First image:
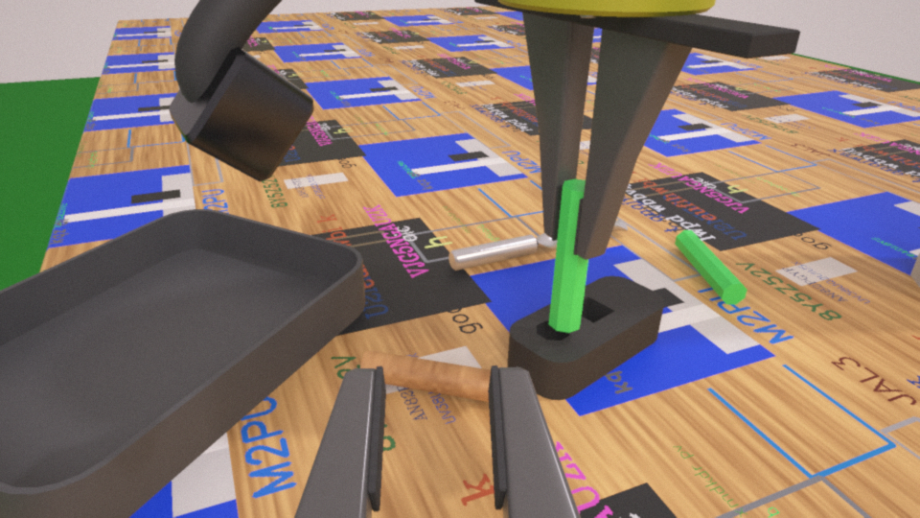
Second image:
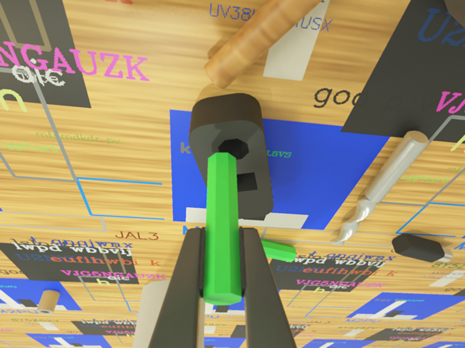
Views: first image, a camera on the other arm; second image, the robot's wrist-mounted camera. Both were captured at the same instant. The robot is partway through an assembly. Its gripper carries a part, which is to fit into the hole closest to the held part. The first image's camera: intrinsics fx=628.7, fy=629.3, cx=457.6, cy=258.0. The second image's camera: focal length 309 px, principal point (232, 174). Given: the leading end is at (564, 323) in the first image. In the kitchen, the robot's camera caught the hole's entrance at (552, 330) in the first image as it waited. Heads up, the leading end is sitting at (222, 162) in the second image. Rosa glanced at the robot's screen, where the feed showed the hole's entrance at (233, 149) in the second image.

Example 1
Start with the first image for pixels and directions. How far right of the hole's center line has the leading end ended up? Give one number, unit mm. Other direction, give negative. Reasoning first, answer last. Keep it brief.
Leading end at (564, 323), hole at (552, 330)
Gap along the axis ≈ 6.7 mm
Pushed straight in, it lands at (563, 336)
Its miss has a component of 10.7 px right
Scale that way ≈ 2.33 px/mm
Offset = 10.7 / 2.33 = 4.6 mm
So: 4.6

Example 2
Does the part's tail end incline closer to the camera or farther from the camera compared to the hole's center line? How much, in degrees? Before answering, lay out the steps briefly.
Leading end at (564, 323)
50 mm back along its center line: (577, 216)
If it were straight, that would be at (577, 217)
The difference has a component of 0.8 px farther from the camera
At about 1.06 px/mm, that's 0.8 / 1.06 = 0.8 mm
Its tail end leans asin(0.8 / 50) = 1° that way, so its leading end points closer to the camera
So: 1° farther

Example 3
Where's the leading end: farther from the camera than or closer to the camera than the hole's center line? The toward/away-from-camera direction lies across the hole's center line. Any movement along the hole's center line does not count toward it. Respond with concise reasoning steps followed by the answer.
The first image: leading end at (564, 323), hole at (552, 330)
The second image: leading end at (222, 162), hole at (233, 149)
Let g be the gap along the axis, d the offset away from the first image's camera, and s the offset to the right in the first image
s ≈ 4.6 mm
In the first image it looks 3.6 mm out along the axis: 0.82 g + 0.57 d - 0.01 s = 3.6
In the second image it looks -5.5 mm across the axis (right is positive): 0.73 d - 0.68 s = -5.5
Solving: g = 6.7 mm, d = -3.2 mm
So: closer

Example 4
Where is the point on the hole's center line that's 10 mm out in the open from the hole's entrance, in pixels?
(555, 311)

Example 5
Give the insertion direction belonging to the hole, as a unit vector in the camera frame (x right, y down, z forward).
[-0.02, 0.88, 0.48]

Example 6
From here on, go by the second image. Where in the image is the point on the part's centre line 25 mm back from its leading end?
(222, 206)

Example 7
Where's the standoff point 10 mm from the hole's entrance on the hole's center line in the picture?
(233, 165)

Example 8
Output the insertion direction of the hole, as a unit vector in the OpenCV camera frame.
[-0.01, -0.77, 0.64]

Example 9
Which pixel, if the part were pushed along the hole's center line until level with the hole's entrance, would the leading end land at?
(222, 151)
